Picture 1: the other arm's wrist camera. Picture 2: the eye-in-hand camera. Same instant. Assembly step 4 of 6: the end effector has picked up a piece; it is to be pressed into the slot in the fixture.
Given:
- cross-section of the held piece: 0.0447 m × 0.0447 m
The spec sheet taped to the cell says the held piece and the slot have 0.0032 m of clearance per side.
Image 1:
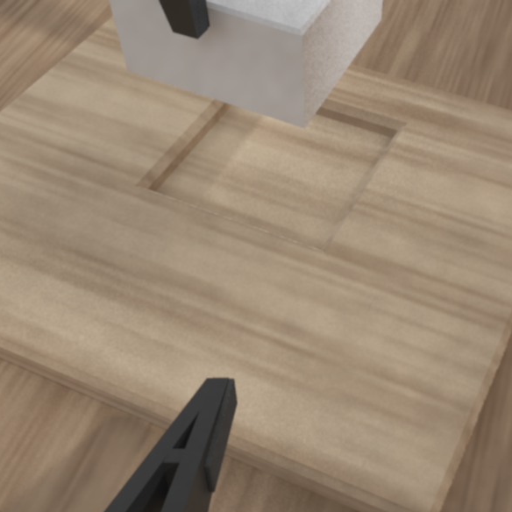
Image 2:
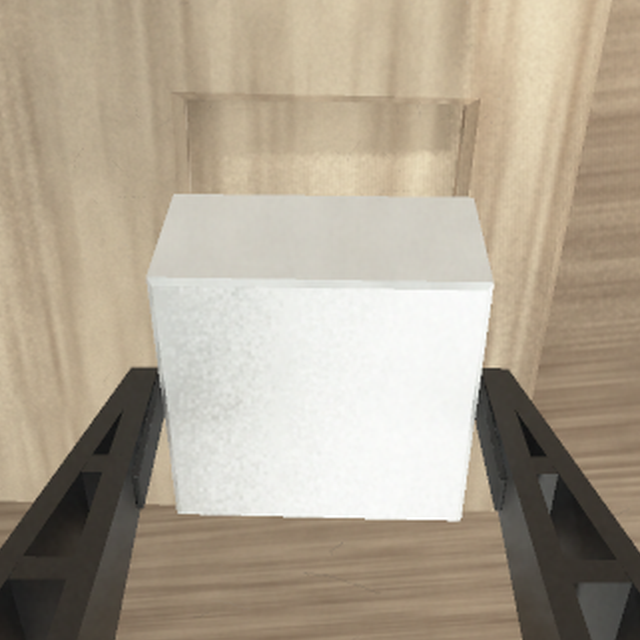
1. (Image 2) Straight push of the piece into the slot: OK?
Yes. It's lined up and straight, so slide it straight in.
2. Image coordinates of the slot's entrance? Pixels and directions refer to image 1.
(277, 152)
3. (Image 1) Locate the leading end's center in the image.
(260, 46)
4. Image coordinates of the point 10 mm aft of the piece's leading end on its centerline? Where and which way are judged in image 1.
(257, 8)
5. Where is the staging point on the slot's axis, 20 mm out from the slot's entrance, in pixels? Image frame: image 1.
(271, 90)
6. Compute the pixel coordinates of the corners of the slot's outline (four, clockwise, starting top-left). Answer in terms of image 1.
(241, 77), (398, 124), (320, 244), (145, 183)
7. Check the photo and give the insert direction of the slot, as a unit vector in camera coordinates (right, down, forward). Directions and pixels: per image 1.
[-0.03, 0.58, 0.81]
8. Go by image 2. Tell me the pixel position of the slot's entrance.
(321, 232)
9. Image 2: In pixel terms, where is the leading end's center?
(322, 314)
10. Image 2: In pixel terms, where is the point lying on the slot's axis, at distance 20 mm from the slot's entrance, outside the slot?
(321, 287)
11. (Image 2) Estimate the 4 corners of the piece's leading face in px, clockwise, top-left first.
(180, 196), (467, 199), (443, 415), (201, 410)
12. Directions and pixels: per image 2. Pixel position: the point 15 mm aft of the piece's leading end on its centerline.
(320, 373)
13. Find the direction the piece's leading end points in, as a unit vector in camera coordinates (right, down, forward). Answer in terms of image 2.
[0.04, -0.59, 0.81]
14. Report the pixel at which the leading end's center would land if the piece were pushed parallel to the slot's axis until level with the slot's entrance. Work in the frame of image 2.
(322, 223)
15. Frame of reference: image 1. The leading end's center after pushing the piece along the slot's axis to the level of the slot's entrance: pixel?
(271, 150)
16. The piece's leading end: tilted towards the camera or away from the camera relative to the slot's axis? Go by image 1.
away
